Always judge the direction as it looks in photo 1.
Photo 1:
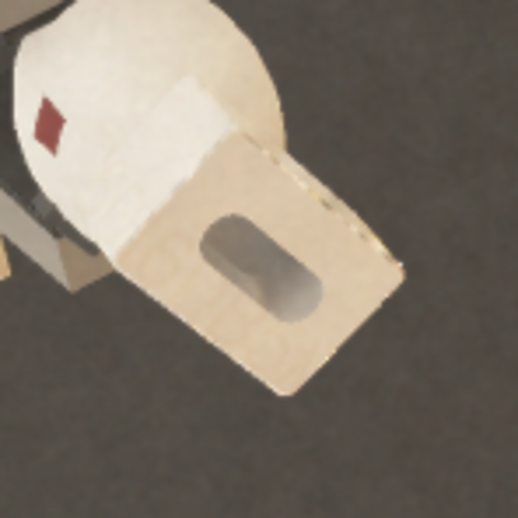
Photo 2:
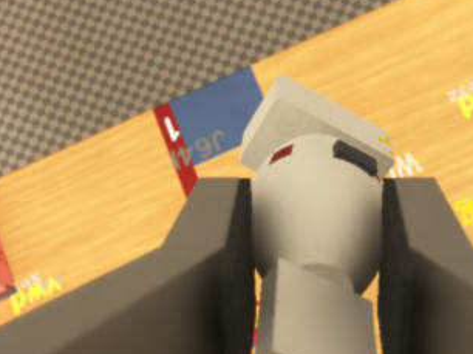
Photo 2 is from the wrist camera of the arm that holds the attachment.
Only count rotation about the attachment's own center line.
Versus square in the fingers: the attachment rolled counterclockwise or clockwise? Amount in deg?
Counterclockwise, 31°
